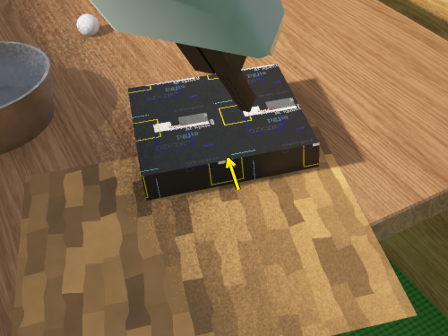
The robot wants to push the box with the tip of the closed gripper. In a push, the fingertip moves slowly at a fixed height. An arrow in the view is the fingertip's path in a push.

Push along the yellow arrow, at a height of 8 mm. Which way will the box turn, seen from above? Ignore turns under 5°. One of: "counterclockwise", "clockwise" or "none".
none
